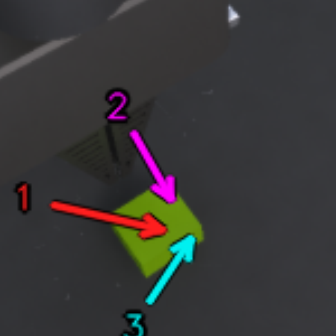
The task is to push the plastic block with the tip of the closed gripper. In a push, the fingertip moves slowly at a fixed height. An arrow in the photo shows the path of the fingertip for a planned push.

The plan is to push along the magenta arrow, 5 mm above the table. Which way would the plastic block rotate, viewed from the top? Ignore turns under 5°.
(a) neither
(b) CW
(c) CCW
b
